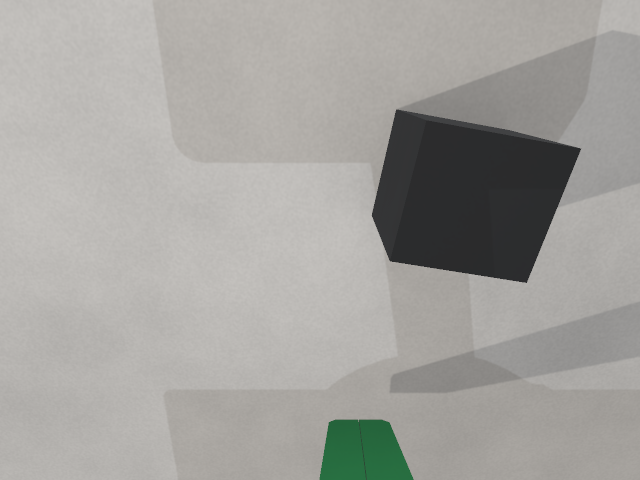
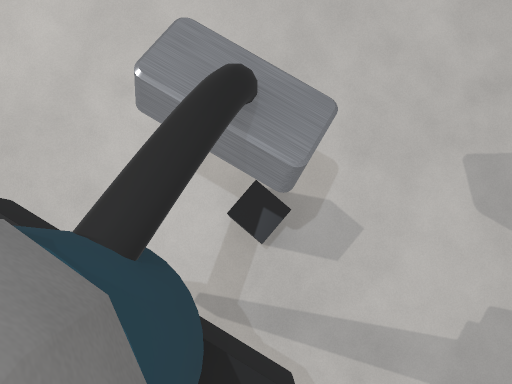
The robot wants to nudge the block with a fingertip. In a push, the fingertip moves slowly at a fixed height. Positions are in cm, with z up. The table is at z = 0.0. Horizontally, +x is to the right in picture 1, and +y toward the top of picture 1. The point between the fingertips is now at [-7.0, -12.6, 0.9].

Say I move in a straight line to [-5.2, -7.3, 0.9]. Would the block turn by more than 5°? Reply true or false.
true

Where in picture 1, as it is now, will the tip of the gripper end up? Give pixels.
[457, 221]

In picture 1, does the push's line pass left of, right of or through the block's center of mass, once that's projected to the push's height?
Right of it

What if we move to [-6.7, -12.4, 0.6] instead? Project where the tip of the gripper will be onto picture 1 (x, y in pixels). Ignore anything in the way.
[365, 409]
